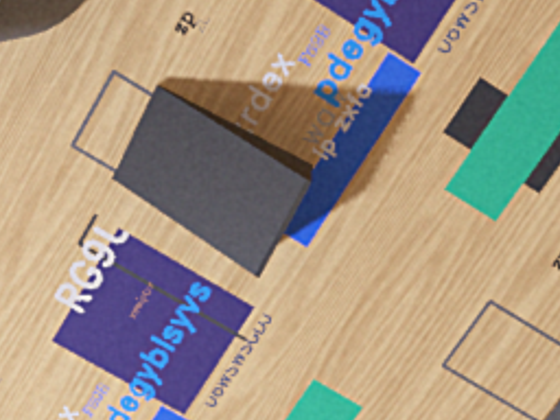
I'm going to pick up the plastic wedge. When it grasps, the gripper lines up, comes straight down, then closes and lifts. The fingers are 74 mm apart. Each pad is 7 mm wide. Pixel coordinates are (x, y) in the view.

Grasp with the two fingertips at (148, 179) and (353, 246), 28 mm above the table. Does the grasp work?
No.
